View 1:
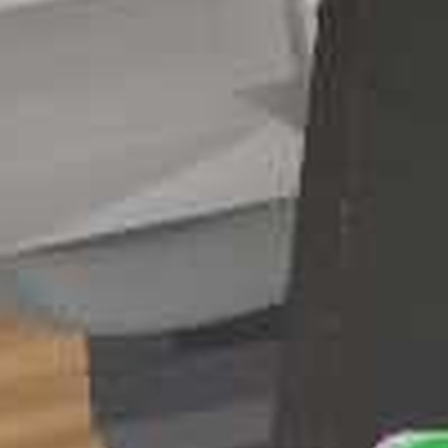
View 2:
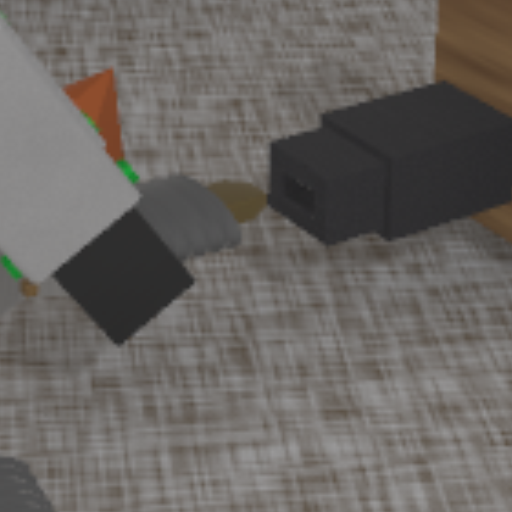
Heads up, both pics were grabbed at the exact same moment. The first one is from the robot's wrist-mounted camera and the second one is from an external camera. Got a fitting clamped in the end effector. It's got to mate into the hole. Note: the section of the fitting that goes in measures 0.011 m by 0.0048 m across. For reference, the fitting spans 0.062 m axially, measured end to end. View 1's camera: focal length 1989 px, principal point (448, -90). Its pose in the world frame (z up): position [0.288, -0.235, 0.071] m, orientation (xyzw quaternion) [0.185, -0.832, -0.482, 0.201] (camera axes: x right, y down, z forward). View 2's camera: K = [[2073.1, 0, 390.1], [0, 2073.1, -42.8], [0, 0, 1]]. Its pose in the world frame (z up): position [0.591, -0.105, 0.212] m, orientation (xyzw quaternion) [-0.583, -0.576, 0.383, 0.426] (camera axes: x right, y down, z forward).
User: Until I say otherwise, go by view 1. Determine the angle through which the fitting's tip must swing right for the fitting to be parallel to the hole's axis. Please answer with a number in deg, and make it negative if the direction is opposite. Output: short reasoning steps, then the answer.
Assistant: Tip at (221, 296)
50 mm back along its center line: (60, 33)
If it were straight, that would be at (49, 28)
The difference has a component of 11.5 px right
At about 19.26 px/mm, that's 11.5 / 19.26 = 0.6 mm
Its tail end leans asin(0.6 / 50) = 1° that way, so its tip points left
So: +1
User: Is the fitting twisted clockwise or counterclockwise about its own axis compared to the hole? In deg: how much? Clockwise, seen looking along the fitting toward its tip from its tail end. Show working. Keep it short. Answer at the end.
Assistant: Across its tip, its midline runs from (177, 305) to (265, 287)
Matched to the hole, that would run from (177, 304) to (265, 288)
So it's rolled about 2° counterclockwise
So: Counterclockwise, 2 degrees
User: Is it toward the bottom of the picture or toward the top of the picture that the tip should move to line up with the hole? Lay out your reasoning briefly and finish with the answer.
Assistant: Tip at (221, 296), hole at (216, 312)
Gap along the axis ≈ 8.1 mm
Pushed straight in, it lands at (240, 325)
Its miss has a component of 13.5 px toward the bottom of the picture
Scale that way ≈ 12.76 px/mm
Offset = 13.5 / 12.76 = 1.1 mm
So: Up
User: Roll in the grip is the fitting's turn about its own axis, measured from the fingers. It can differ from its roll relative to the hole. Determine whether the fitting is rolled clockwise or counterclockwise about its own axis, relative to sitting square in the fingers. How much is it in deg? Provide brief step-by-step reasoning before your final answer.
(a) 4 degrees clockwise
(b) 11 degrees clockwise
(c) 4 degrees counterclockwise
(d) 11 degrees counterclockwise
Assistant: Across its tip, its midline runs from (177, 305) to (265, 287)
Square in the fingers, that would run from (177, 297) to (266, 295)
So it's rolled about 11° counterclockwise
So: d
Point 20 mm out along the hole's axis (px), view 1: (164, 234)
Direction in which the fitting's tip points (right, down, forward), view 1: [0.06, 0.44, 0.89]
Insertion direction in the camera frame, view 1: [0.07, 0.45, 0.89]
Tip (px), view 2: (257, 194)
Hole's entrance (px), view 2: (296, 194)
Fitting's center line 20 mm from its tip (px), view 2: (170, 218)
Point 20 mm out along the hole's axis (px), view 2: (211, 219)
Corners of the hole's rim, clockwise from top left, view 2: (280, 171), (313, 193), (312, 216), (280, 194)
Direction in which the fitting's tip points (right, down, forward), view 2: [0.80, -0.17, 0.58]
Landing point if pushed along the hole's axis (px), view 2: (291, 184)
